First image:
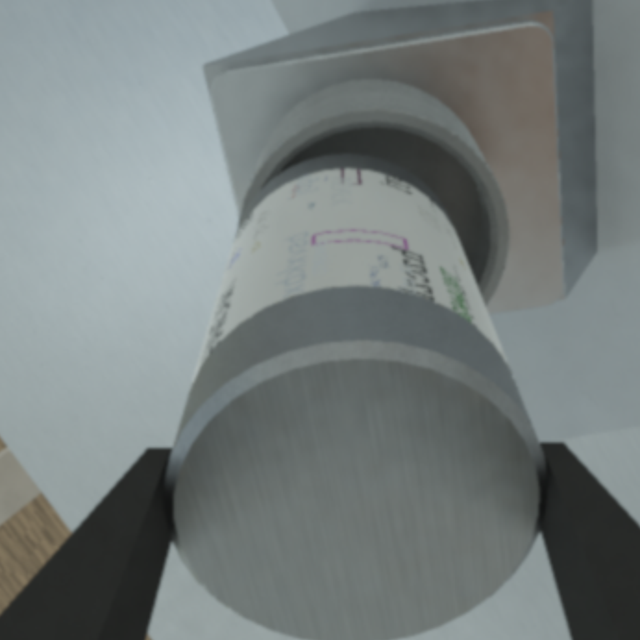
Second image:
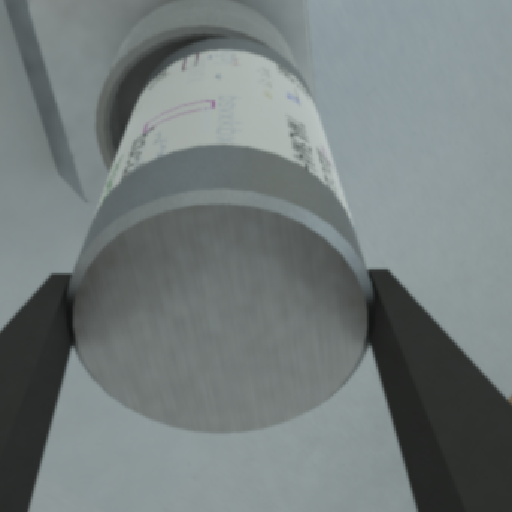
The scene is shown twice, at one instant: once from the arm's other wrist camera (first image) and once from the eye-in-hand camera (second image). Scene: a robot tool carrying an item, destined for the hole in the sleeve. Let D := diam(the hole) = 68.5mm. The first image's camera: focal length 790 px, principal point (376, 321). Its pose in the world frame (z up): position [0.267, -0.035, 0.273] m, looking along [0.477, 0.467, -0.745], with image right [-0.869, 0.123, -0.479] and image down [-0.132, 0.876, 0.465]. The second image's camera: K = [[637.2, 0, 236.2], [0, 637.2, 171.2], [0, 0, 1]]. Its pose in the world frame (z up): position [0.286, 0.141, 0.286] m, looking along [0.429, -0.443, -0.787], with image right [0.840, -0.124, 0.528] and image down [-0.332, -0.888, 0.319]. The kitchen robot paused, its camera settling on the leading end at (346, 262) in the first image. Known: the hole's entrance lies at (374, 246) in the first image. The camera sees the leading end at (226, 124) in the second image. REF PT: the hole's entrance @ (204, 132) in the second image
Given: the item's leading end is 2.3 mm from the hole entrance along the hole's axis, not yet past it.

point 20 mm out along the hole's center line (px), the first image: (376, 274)
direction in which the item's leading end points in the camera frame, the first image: [-0.05, -0.46, 0.89]
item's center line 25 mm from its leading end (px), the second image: (225, 154)
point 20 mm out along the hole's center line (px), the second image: (203, 155)
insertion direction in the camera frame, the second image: [-0.03, -0.46, 0.89]
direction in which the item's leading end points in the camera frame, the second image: [0.00, -0.45, 0.89]
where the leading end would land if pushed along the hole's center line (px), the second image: (226, 122)
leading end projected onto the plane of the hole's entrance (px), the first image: (346, 259)
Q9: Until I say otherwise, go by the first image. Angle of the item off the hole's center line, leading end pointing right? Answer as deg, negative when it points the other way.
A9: -1.4
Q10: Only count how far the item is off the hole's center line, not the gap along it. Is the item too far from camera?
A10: Yes
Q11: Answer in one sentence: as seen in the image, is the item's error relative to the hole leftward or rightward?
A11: Its error is leftward.
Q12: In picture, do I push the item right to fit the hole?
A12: Yes
